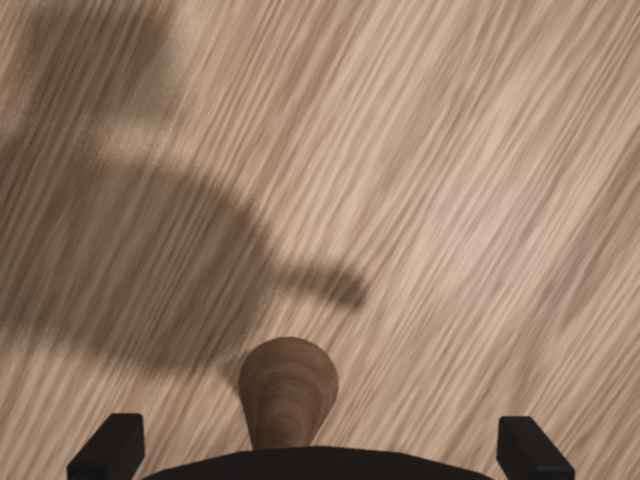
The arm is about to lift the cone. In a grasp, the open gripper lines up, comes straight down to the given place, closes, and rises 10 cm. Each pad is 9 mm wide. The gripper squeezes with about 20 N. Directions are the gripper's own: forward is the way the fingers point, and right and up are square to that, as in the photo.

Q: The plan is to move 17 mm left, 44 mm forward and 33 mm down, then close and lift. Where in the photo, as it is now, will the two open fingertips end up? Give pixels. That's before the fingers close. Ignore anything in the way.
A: [145, 452] and [394, 454]

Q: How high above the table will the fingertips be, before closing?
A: 49 mm

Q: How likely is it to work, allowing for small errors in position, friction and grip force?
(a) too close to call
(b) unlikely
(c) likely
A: c
